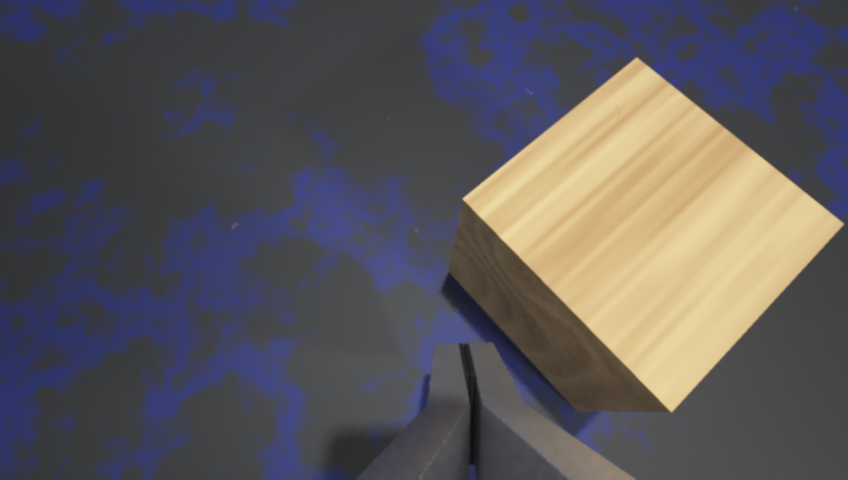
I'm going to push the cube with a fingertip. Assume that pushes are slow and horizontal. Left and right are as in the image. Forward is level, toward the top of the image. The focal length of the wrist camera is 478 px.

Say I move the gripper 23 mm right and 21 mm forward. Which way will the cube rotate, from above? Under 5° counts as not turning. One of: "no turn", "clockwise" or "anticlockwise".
no turn

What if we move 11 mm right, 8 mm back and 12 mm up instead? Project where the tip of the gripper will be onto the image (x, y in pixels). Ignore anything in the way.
(523, 420)

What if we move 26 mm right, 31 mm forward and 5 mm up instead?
(563, 254)
